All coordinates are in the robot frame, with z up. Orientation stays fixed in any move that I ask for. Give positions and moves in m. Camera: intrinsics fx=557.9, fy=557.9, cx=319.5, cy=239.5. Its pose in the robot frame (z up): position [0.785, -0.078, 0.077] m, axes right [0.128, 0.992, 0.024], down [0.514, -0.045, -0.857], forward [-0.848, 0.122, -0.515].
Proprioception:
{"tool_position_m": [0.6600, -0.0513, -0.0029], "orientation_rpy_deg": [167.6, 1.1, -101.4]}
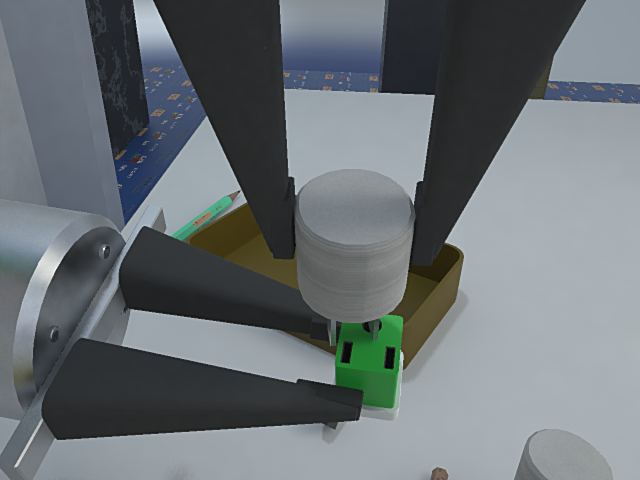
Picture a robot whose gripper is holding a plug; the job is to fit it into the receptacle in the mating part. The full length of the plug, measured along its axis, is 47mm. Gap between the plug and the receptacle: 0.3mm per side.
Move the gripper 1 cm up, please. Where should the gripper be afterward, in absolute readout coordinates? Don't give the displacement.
[0.6600, -0.0513, 0.0071]
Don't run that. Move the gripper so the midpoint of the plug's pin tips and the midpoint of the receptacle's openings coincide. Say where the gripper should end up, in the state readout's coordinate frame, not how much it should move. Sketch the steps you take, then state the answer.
Now at [0.6600, -0.0513, -0.0029]
Move by [0.0072, 0.0052, -0.0016]
x: 0.6600 + 0.0072 = 0.6672
y: -0.0513 + 0.0052 = -0.0461
z: -0.0029 - 0.0016 = -0.0045
Answer: [0.6672, -0.0461, -0.0045]
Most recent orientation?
[167.6, 1.1, -101.4]
